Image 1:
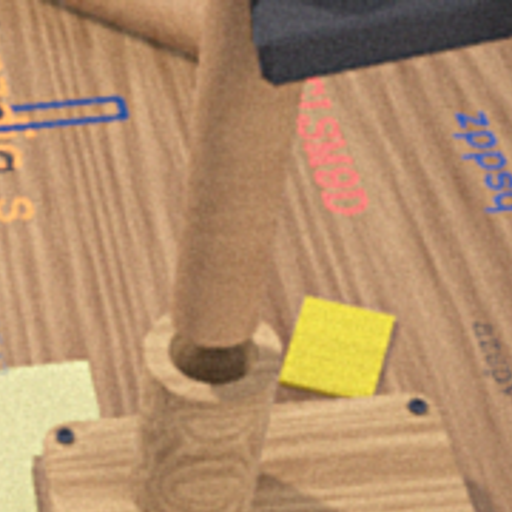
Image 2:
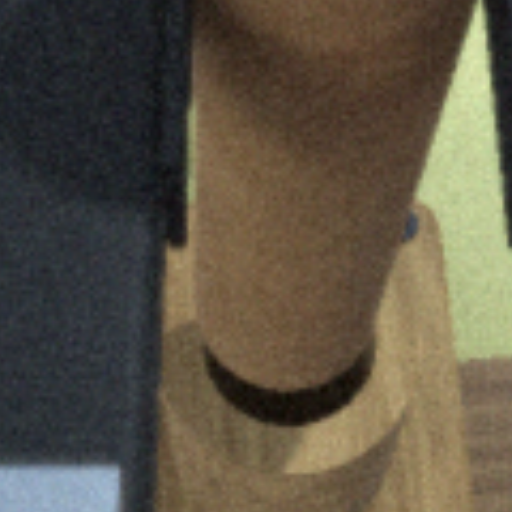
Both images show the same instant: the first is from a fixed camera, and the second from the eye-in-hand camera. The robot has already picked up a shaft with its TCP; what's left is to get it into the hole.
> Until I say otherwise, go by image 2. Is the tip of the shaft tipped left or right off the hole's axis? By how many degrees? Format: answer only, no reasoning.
2° left

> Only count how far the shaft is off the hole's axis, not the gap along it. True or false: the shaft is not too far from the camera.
False
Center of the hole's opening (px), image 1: [213, 351]
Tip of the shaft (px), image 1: [214, 319]
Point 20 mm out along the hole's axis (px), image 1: [224, 280]
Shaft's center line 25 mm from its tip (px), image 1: [229, 222]
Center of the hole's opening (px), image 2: [288, 338]
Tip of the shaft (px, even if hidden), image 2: [285, 302]
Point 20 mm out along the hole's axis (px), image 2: [292, 280]
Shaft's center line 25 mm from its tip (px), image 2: [298, 219]
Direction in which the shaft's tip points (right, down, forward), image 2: [-0.03, 0.46, 0.89]
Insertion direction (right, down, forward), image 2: [0.00, 0.46, 0.89]
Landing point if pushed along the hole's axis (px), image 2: [284, 329]
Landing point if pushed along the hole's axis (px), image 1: [209, 353]
